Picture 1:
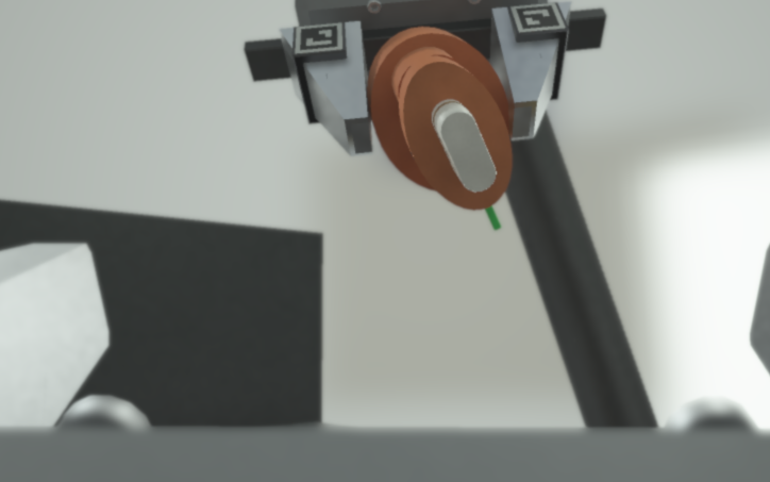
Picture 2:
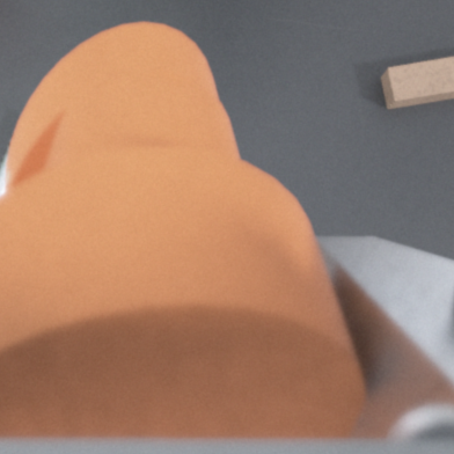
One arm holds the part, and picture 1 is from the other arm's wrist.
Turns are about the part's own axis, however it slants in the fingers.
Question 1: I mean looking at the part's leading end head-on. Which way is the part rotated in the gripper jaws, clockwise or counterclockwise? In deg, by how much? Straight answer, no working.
counterclockwise, 20°
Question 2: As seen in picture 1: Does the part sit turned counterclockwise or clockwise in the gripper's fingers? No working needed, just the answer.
counterclockwise
